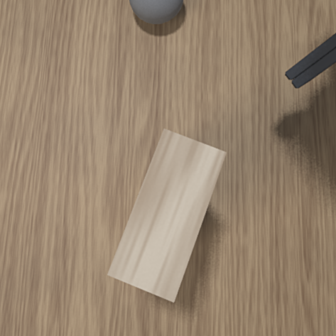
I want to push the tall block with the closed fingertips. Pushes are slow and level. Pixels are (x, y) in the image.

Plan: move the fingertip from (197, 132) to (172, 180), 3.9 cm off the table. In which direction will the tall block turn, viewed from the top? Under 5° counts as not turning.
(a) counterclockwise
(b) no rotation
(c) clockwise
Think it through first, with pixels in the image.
In the image, it goes mostly down.
The center of mass is at (159, 212).
The push's line passes through the center of mass.
Pushing down, through the center of mass, slides it with almost no turn.
Answer: b
